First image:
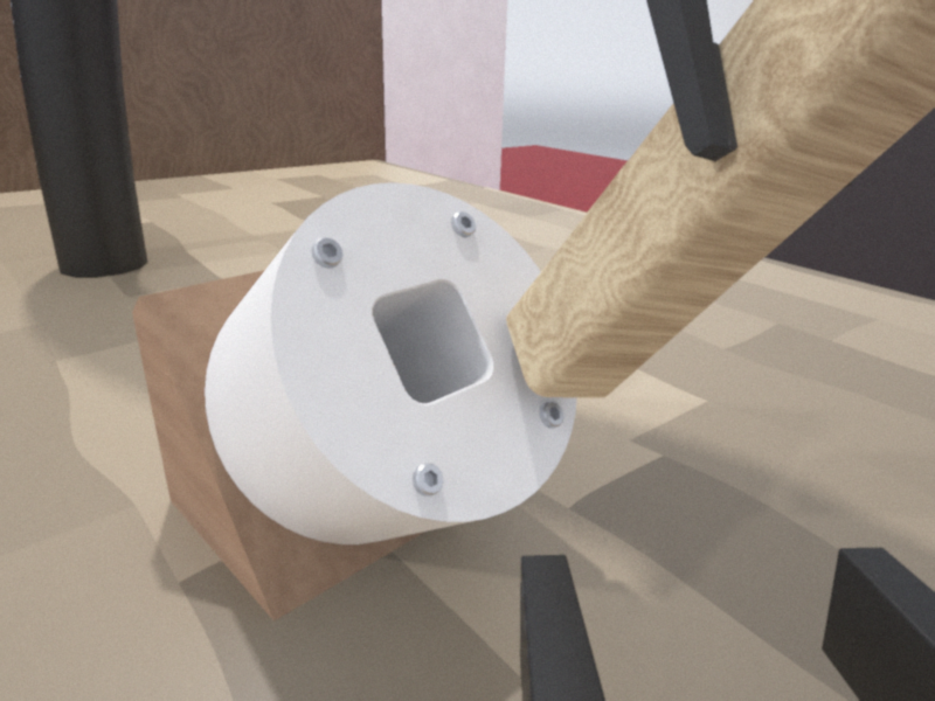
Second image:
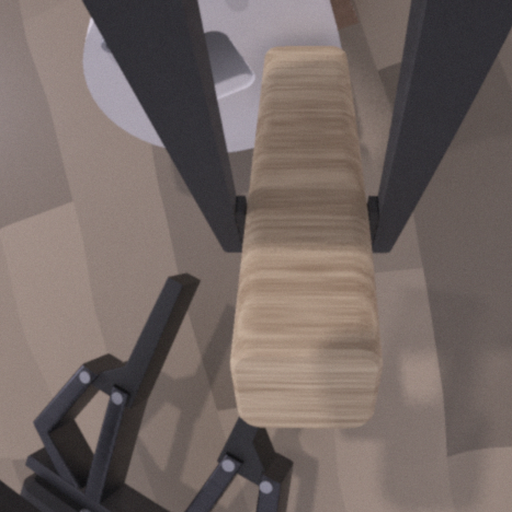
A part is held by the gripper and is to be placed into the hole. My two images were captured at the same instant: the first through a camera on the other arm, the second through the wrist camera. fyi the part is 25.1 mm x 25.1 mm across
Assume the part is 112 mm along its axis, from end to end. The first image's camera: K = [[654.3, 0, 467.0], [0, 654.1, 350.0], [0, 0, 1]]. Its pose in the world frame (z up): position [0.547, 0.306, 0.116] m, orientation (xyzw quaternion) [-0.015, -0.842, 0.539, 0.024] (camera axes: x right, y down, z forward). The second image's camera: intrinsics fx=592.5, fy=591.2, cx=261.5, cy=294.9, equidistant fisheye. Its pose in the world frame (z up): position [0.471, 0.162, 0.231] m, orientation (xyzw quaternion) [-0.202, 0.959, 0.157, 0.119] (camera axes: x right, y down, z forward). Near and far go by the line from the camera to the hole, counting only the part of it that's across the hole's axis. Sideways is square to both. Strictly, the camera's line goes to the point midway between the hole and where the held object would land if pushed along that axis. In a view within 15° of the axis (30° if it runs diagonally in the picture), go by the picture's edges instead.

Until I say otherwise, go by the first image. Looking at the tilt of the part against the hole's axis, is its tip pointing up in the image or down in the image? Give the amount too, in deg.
16° down
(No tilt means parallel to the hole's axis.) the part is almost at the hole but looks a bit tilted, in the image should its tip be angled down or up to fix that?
its tip should be angled up.
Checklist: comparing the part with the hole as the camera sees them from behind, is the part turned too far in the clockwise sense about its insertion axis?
Yes
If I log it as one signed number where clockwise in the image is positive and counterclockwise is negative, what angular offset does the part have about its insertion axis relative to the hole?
22°
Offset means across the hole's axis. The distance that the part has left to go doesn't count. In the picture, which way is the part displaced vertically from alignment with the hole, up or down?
Down
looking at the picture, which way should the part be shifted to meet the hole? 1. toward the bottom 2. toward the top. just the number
2
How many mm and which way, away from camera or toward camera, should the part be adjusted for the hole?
26.6 mm toward the camera.
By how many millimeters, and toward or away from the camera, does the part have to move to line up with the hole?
26.6 mm toward the camera.
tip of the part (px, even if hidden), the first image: [556, 355]
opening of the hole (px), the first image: [435, 339]
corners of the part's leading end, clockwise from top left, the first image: [504, 314], [579, 320], [609, 396], [531, 395]
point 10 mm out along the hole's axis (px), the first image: [459, 323]
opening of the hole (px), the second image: [203, 71]
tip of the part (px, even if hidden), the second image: [306, 80]
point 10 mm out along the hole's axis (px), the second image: [203, 92]
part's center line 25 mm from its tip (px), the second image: [306, 122]
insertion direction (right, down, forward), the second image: [-0.07, -0.89, 0.45]
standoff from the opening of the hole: 5.6 mm
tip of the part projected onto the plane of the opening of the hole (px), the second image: [304, 69]
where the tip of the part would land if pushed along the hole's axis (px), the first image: [542, 362]
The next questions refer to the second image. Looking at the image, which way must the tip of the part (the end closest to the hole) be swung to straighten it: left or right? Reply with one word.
left
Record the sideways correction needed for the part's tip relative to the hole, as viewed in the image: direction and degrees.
Left, 6°
